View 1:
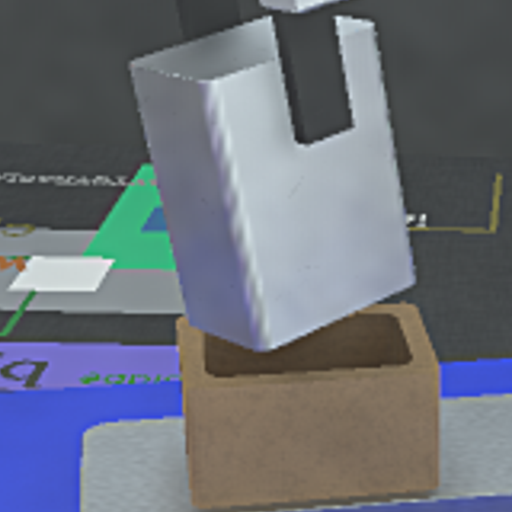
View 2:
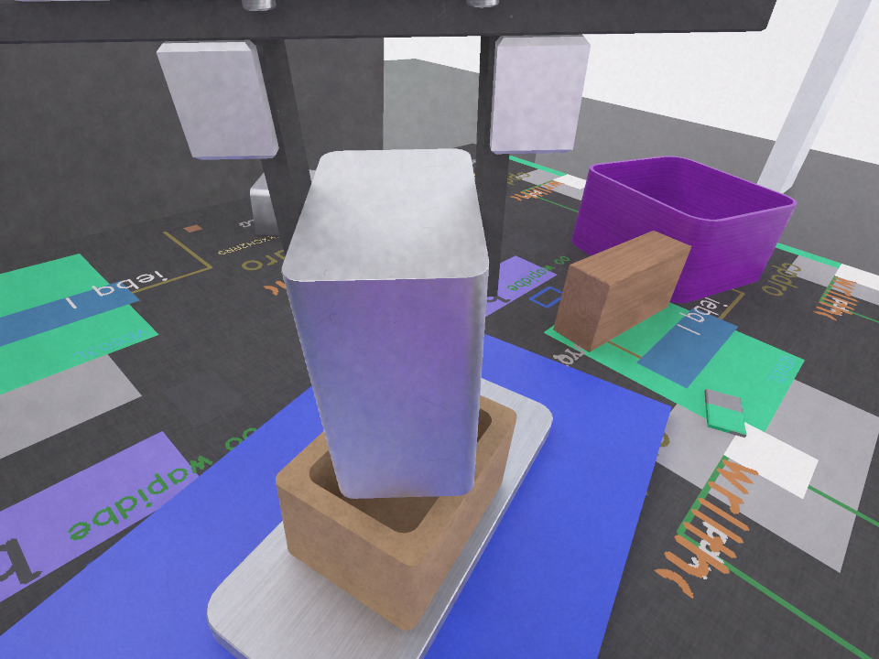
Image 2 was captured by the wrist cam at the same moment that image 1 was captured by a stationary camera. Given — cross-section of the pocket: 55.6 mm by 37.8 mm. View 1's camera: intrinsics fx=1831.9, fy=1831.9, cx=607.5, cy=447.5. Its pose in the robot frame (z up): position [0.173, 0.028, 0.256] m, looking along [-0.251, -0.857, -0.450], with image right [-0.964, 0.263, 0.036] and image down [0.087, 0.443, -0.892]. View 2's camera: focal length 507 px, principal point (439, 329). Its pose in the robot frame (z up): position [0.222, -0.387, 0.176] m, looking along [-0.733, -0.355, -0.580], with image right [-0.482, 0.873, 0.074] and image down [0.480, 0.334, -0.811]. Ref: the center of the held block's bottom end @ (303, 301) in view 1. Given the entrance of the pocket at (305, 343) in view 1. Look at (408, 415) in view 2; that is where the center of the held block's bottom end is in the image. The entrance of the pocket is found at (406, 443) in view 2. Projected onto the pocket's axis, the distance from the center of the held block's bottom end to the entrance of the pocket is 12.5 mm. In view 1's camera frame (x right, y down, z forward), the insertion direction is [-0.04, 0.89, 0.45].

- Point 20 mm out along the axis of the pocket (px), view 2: (409, 397)

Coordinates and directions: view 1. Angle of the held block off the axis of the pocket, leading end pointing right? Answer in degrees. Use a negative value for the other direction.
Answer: 8

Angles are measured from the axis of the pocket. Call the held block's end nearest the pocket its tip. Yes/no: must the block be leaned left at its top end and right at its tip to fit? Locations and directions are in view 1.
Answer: no
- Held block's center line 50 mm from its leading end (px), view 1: (269, 126)
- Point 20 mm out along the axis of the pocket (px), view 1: (302, 276)
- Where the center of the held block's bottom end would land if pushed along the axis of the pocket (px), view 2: (406, 443)
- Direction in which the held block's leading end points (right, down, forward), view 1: [0.10, 0.88, 0.47]

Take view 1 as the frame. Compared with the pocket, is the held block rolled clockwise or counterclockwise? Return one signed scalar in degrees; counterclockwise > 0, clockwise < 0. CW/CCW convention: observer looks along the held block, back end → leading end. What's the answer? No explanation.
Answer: 32

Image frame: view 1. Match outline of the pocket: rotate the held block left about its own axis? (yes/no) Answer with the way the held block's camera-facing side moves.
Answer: Yes
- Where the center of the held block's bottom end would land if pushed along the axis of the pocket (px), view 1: (305, 343)
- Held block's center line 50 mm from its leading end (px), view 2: (398, 285)

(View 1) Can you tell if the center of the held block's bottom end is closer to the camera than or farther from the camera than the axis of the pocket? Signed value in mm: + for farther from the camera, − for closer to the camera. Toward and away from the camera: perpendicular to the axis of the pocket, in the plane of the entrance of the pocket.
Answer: 0

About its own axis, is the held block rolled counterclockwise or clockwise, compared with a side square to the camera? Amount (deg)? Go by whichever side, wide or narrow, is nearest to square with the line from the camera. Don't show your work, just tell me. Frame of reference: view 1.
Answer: Counterclockwise, 33°
